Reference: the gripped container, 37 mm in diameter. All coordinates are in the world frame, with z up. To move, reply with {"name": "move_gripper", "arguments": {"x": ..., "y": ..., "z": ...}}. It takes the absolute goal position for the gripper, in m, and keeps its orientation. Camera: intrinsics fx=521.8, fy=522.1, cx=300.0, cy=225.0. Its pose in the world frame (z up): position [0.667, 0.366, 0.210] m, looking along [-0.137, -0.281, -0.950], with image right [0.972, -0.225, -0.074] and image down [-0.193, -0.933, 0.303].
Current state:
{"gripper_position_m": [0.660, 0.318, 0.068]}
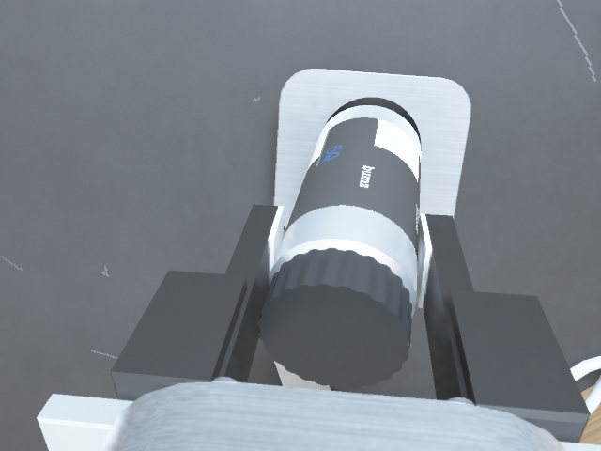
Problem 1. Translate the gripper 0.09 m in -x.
{"name": "move_gripper", "arguments": {"x": 0.570, "y": 0.318, "z": 0.068}}

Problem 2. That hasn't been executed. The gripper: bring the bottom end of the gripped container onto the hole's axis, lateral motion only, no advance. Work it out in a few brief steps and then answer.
Now at [0.660, 0.318, 0.068]
Move by [0.001, -0.001, 0.000]
x: 0.660 + 0.001 = 0.661
y: 0.318 - 0.001 = 0.317
z: 0.068 + 0.000 = 0.068
Answer: {"name": "move_gripper", "arguments": {"x": 0.661, "y": 0.317, "z": 0.068}}
